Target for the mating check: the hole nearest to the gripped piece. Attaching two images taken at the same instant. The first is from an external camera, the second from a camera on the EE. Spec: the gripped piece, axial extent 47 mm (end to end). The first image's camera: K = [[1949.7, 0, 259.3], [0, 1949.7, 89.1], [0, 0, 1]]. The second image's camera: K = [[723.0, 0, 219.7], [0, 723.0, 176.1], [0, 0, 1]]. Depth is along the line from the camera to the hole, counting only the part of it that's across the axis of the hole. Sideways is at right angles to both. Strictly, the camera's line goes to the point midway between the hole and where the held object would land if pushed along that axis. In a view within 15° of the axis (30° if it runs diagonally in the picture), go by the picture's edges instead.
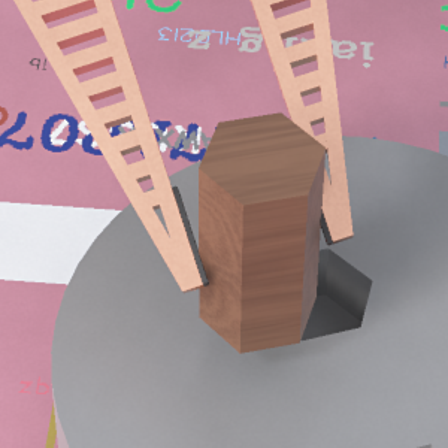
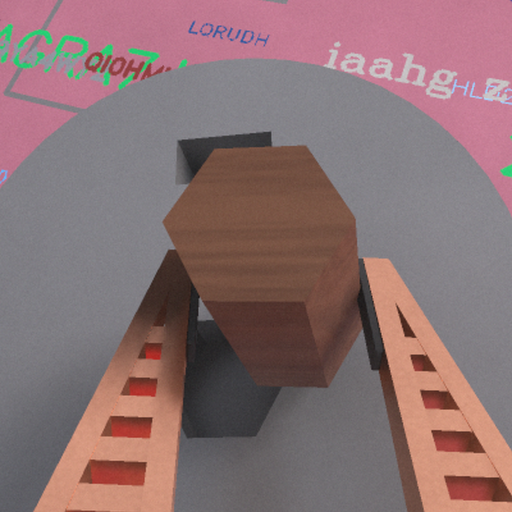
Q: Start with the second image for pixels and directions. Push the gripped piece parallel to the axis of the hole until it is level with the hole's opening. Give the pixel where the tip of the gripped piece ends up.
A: (298, 339)
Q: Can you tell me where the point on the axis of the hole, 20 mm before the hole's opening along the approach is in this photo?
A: (199, 348)
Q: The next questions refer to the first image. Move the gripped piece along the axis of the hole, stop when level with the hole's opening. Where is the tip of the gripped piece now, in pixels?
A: (257, 331)
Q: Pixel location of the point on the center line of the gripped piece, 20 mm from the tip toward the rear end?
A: (259, 247)
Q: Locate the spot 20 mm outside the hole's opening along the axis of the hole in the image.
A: (319, 235)
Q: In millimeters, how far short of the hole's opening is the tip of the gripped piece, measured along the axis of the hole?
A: 8.7 mm
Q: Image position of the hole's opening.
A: (315, 293)
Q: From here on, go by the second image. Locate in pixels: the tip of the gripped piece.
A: (293, 326)
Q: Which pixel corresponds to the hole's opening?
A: (221, 376)
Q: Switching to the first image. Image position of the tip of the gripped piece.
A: (258, 307)
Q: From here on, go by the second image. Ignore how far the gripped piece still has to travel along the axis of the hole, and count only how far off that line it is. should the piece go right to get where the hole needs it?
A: no
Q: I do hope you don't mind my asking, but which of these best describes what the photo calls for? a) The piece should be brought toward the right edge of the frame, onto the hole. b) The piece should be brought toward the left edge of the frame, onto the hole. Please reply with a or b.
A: b
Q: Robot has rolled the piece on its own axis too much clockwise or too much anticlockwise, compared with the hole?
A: clockwise
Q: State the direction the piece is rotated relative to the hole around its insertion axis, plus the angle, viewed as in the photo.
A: clockwise, 3.4°
